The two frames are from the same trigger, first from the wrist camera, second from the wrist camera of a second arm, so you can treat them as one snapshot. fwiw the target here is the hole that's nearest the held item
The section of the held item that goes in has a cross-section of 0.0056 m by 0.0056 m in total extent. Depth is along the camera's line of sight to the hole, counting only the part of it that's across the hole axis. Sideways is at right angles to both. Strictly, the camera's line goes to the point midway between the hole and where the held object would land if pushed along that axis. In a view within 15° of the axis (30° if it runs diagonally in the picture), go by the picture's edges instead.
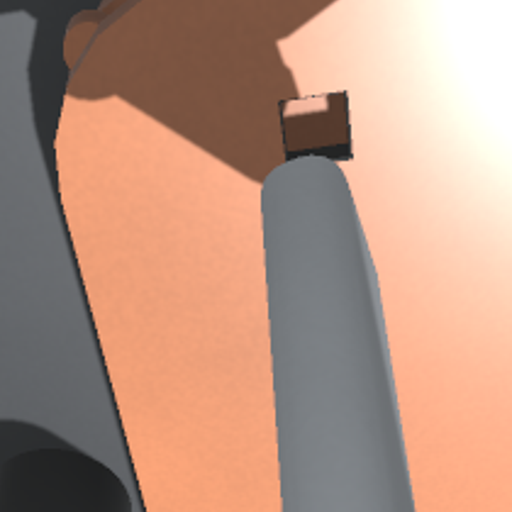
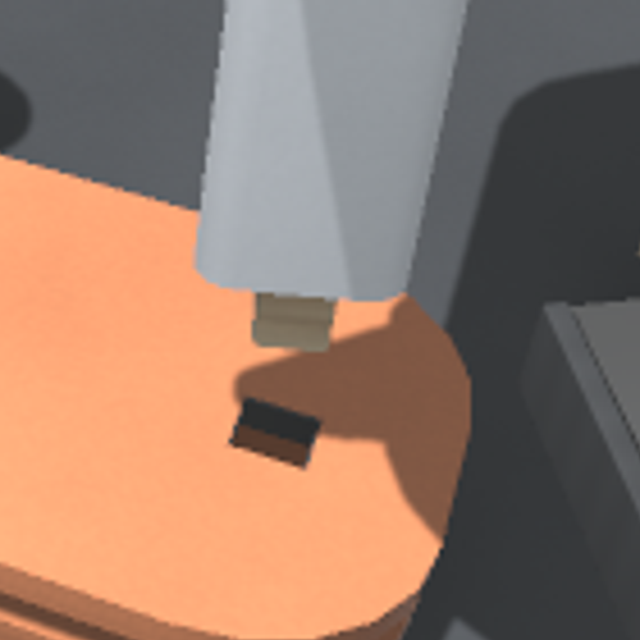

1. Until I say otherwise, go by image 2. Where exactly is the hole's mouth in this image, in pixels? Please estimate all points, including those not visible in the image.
(275, 432)

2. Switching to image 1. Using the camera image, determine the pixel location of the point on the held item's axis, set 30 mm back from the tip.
(344, 434)

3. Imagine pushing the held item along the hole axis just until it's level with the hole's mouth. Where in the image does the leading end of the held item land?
(310, 147)

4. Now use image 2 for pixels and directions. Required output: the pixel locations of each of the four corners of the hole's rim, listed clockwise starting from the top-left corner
(247, 397), (319, 420), (304, 467), (230, 443)

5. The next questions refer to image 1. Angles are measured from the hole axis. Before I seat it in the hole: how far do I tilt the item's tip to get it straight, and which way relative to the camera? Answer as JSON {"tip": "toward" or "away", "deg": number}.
{"tip": "away", "deg": 6}

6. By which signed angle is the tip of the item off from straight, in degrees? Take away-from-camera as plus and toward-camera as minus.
-6°

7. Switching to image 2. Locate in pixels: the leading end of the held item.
(288, 329)

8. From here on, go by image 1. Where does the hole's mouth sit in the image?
(316, 130)

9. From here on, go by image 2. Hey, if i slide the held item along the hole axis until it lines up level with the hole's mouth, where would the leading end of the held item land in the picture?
(259, 420)

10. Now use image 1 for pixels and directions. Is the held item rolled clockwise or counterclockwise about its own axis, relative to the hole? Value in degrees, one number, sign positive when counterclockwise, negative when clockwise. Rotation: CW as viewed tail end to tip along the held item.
12

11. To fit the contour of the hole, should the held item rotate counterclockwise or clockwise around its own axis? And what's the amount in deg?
Clockwise, 12 degrees

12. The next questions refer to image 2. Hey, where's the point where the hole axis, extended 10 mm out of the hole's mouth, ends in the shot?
(305, 341)

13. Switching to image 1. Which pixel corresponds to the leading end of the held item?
(316, 198)

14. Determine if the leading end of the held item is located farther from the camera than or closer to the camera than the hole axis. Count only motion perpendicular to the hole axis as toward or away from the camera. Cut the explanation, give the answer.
Farther

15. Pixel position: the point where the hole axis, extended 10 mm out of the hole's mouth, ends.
(323, 180)

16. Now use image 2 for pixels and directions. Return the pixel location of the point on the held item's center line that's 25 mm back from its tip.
(334, 59)

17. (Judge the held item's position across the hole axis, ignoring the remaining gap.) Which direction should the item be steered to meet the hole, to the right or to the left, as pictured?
It should be steered to the right.

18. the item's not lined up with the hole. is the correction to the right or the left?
to the right
